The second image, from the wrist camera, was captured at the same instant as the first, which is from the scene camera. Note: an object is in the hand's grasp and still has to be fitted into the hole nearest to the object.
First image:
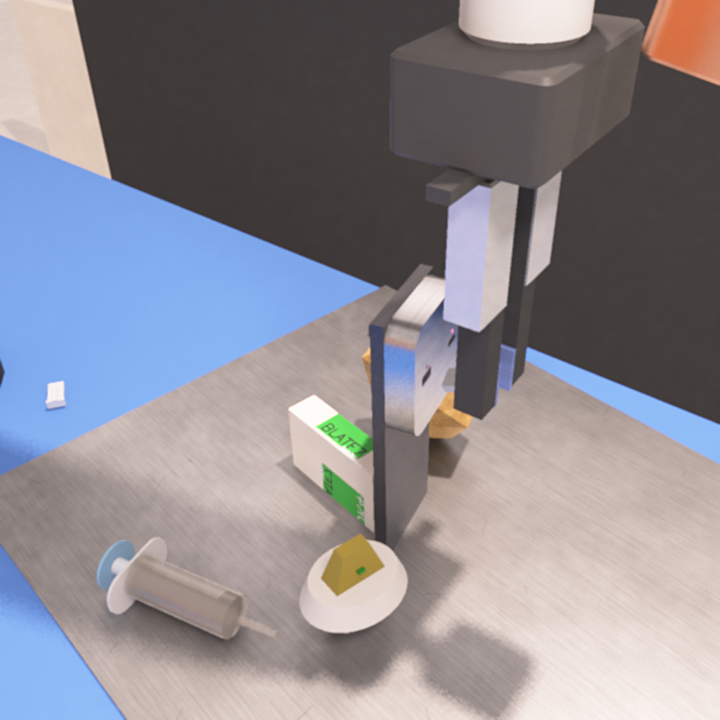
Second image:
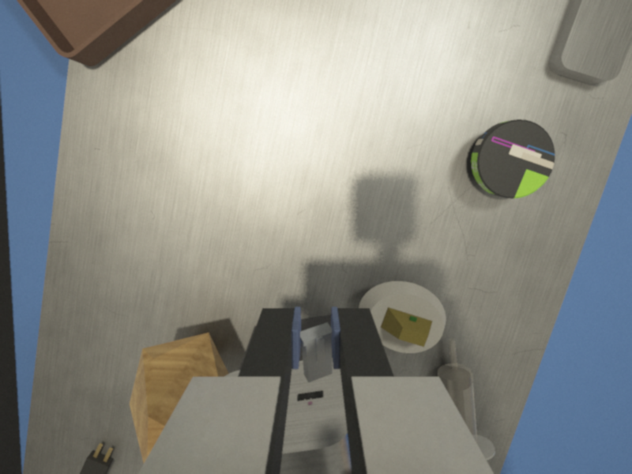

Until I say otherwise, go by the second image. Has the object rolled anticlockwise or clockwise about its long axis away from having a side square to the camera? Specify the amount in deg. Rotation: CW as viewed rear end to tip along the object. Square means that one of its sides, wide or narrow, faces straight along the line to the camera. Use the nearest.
21.4 degrees anticlockwise
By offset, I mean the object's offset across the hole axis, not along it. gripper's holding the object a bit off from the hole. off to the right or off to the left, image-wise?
to the right
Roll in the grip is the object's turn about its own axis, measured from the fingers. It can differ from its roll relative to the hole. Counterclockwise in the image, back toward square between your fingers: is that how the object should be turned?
No
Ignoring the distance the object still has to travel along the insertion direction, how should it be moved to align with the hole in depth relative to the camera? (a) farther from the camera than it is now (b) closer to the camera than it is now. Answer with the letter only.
a
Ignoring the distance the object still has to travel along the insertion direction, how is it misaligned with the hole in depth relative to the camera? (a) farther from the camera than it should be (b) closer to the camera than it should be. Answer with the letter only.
b
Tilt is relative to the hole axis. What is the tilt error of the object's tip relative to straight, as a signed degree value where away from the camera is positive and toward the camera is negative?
+20.7°
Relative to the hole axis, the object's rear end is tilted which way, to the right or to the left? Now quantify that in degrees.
4.1 degrees right
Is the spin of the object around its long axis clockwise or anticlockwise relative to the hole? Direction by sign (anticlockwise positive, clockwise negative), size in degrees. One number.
+21.7
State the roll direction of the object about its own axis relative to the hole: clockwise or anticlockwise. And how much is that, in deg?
21.7 degrees anticlockwise
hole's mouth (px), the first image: (426, 376)
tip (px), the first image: (446, 380)
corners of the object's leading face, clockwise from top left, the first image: (448, 367), (452, 374), (445, 392), (440, 386)
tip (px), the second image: (318, 374)
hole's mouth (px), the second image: (310, 395)
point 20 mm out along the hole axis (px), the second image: (302, 351)
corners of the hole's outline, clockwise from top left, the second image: (297, 393), (323, 390), (323, 397), (296, 401)
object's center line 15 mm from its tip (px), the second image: (316, 346)
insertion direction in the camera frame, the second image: [0.16, 0.97, 0.19]
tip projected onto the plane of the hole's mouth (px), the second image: (322, 401)
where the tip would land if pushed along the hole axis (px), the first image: (422, 373)
